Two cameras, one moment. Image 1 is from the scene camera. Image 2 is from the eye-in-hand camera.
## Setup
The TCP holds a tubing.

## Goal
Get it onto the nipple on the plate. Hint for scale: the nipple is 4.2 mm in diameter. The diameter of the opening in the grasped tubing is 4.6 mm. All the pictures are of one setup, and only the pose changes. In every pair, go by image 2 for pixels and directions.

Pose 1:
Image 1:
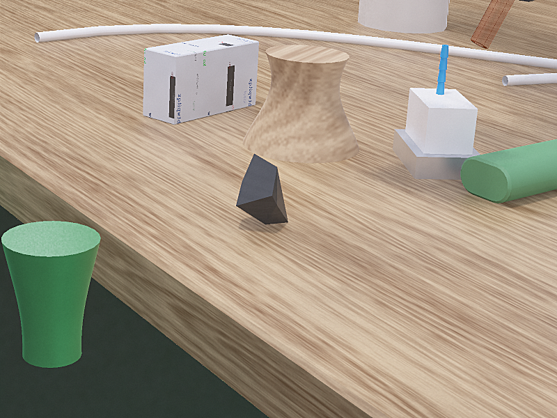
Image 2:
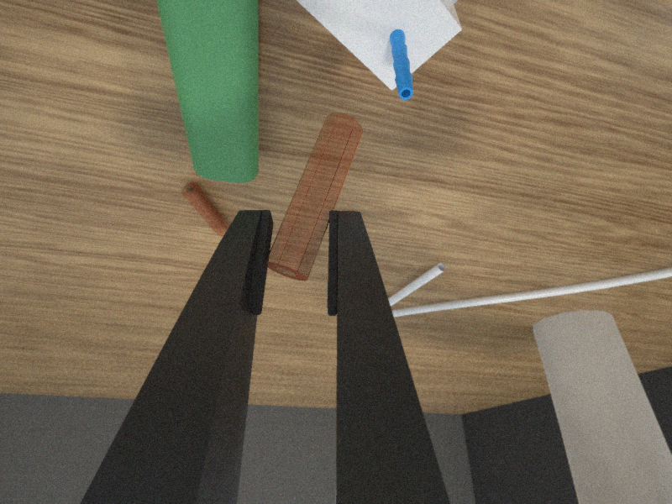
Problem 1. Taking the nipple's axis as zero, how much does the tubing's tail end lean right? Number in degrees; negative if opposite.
-20
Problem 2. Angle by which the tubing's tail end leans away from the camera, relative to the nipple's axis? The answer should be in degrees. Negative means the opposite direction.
9
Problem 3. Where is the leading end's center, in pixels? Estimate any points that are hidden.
[344, 126]

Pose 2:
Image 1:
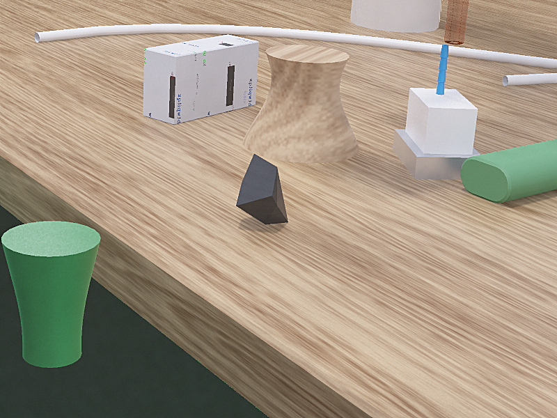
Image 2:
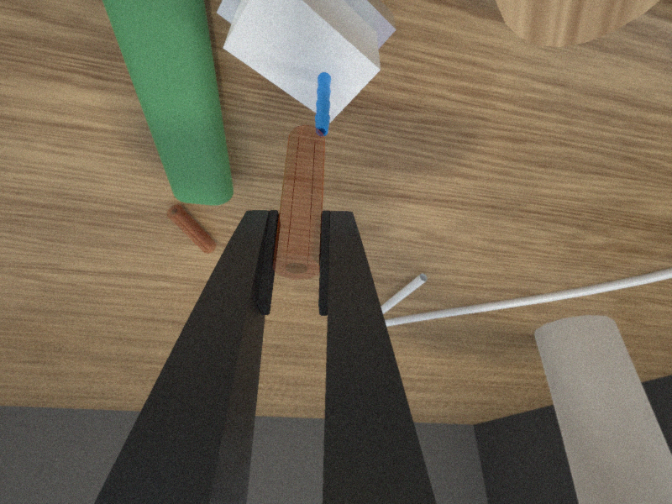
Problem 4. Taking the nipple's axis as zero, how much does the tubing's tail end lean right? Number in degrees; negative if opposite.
0
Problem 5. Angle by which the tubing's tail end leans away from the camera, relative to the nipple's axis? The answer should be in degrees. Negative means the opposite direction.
0
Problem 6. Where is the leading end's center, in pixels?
[306, 139]

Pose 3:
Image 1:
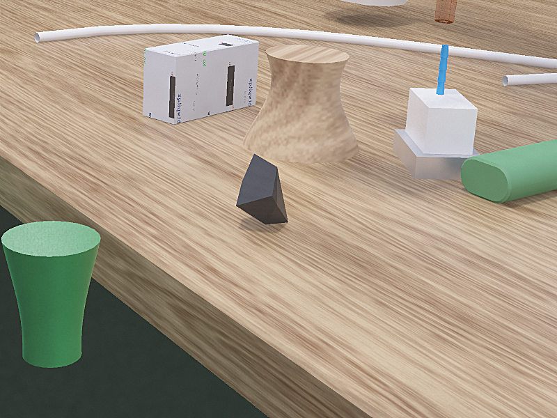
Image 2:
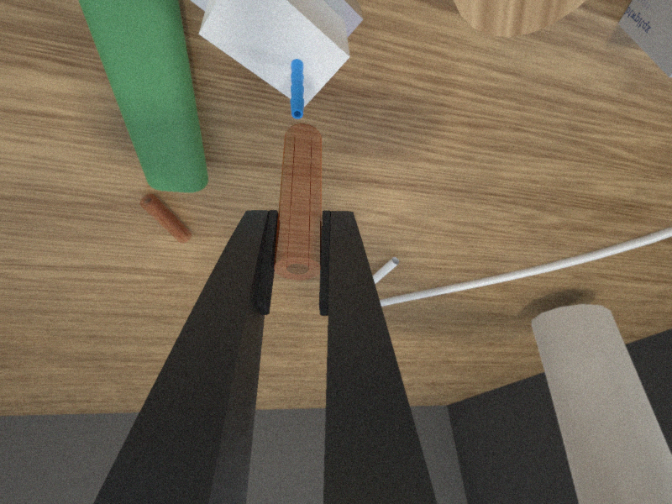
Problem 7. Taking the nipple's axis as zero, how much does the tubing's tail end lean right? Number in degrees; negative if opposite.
-2
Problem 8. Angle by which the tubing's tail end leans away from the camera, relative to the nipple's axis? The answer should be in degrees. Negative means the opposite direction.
0
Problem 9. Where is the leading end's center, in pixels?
[303, 138]

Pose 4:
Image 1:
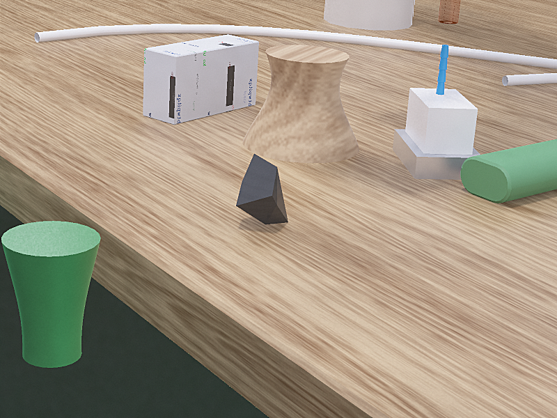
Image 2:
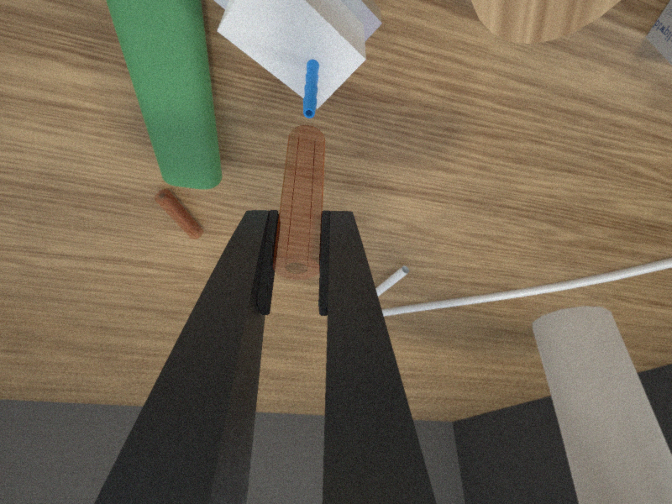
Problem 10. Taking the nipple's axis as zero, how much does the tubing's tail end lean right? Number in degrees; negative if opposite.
0
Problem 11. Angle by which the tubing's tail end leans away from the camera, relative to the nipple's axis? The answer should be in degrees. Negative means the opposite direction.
0
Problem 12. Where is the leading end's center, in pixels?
[306, 139]

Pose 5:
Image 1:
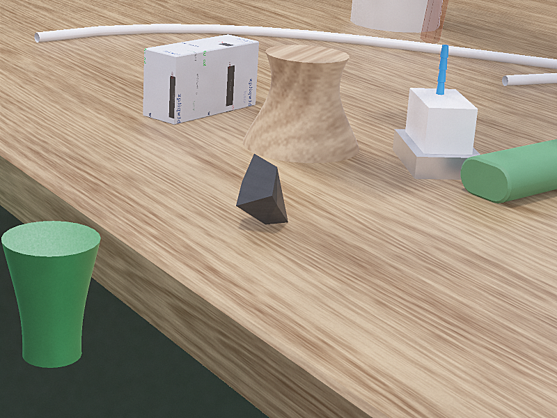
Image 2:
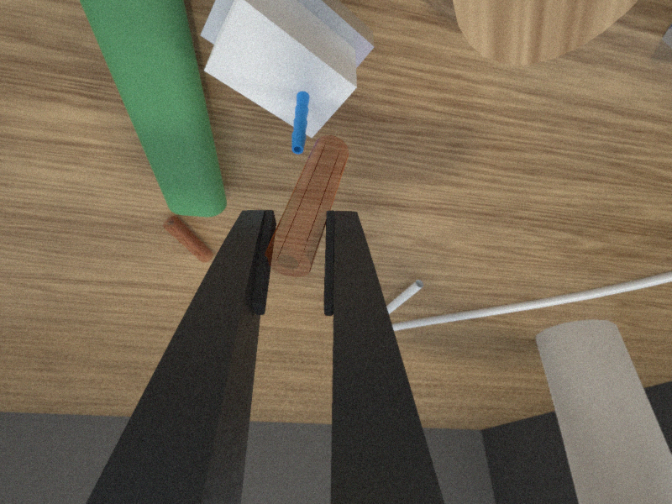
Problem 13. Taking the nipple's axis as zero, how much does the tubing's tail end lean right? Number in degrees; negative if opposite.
-12
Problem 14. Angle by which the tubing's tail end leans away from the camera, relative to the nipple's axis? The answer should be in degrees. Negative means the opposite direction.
-5
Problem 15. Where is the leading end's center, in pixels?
[331, 150]
